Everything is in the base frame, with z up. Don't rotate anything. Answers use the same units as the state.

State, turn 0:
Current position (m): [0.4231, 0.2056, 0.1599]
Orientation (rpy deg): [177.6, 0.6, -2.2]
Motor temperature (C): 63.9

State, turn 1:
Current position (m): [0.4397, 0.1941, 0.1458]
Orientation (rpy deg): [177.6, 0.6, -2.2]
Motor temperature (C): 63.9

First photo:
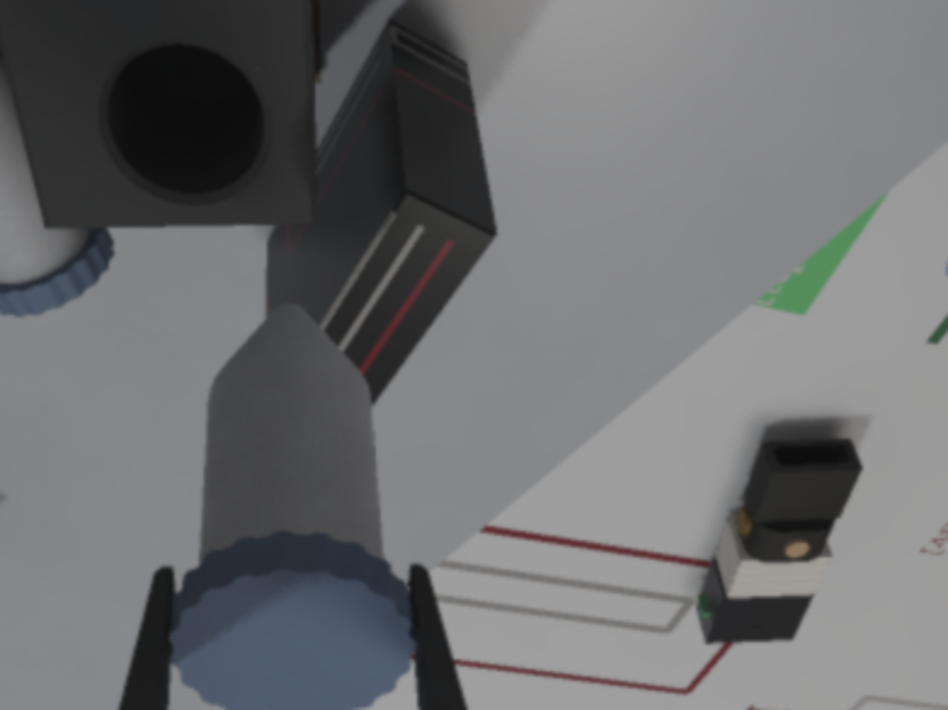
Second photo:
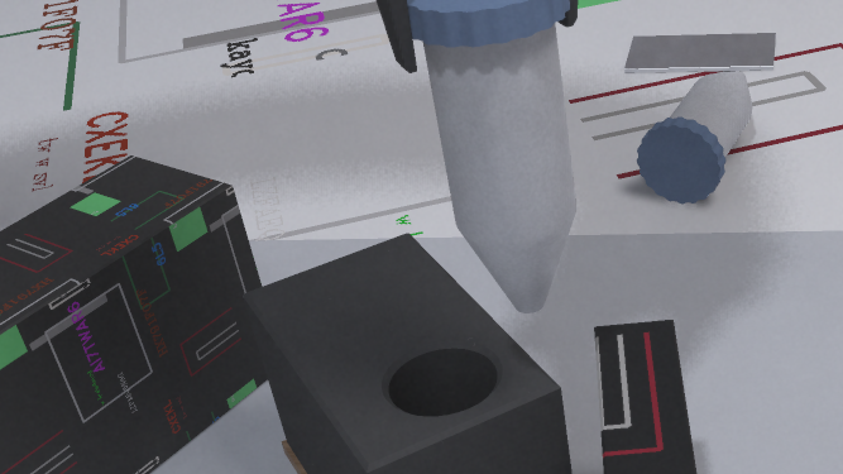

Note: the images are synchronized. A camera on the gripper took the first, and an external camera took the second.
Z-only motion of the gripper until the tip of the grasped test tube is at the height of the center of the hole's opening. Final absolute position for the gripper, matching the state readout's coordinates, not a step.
[0.4397, 0.1941, 0.1201]
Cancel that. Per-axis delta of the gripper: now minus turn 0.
[0.0166, -0.0115, -0.0141]
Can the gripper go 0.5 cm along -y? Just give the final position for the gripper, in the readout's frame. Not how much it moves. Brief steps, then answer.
Now at [0.4397, 0.1941, 0.1458]
Move by [0.0000, -0.0050, 0.0000]
x: 0.4397 + 0.0000 = 0.4397
y: 0.1941 - 0.0050 = 0.1891
z: 0.1458 + 0.0000 = 0.1458
So: [0.4397, 0.1891, 0.1458]
